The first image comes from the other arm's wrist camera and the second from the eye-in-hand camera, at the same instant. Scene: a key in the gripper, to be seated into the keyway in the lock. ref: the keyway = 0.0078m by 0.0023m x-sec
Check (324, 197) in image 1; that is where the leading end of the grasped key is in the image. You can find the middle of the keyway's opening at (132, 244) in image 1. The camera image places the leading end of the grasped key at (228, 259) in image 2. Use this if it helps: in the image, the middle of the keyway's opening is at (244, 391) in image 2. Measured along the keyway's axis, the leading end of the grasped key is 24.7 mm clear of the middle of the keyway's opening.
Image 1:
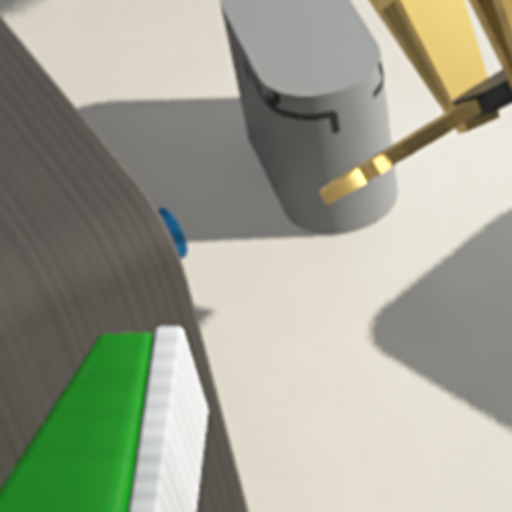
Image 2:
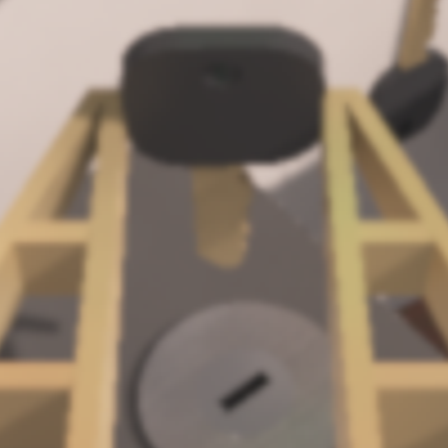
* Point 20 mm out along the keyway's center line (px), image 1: (280, 180)
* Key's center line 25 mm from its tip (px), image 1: (483, 100)
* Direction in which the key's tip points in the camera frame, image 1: [-0.79, 0.54, -0.27]
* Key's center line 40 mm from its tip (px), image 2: (222, 59)
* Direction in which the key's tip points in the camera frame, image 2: [0.02, 0.57, 0.82]
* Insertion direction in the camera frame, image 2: [0.05, 0.67, 0.74]
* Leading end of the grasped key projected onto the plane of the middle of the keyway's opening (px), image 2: (237, 365)
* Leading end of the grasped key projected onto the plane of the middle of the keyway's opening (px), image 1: (145, 276)

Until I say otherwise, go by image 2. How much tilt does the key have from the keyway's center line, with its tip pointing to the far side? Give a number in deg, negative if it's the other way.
+7

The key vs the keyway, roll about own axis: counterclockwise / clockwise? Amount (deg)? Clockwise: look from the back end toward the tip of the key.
Clockwise, 38 degrees

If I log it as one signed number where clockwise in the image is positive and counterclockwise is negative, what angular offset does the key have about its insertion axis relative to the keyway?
38°

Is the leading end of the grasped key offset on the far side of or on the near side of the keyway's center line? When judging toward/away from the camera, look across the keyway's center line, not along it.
Far side

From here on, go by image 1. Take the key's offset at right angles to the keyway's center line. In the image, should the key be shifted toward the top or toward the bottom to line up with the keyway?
Toward the top

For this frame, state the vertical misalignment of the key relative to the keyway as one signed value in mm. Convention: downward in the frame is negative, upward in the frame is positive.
-4.1 mm
